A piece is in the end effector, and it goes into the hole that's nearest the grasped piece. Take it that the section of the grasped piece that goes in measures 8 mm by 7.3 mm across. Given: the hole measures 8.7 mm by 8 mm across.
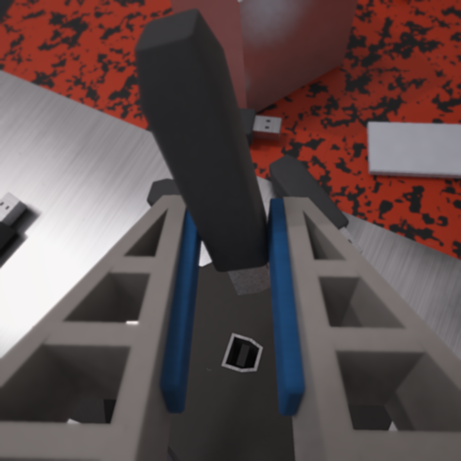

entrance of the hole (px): (243, 353)
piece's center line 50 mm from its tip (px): (171, 40)
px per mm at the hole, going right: 3.5
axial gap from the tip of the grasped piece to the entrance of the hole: 36.4 mm
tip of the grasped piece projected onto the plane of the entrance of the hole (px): (245, 351)
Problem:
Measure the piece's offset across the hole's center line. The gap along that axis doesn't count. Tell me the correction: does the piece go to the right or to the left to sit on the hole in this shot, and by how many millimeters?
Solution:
To the left, 0.6 millimeters
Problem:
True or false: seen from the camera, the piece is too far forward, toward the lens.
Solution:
False
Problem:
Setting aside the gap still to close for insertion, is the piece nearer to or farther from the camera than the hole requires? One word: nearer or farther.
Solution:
farther
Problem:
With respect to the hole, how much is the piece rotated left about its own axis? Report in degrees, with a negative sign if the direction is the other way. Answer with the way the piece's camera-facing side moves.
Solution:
-16
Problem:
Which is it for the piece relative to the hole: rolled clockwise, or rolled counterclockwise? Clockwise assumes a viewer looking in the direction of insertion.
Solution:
counterclockwise
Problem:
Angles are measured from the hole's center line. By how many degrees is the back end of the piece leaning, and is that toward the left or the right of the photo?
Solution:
16°, toward the left.
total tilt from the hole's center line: 16°
